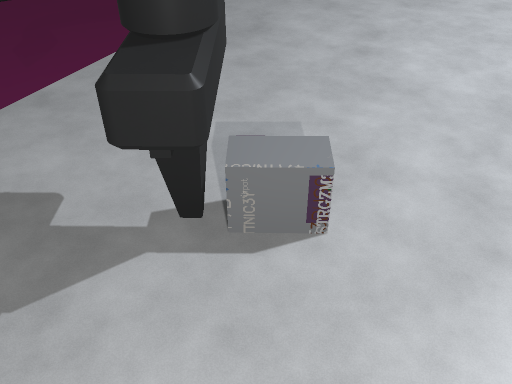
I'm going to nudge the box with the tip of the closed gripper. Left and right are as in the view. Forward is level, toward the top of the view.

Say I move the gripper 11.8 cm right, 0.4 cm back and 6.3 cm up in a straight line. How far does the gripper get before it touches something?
About 1.5 cm
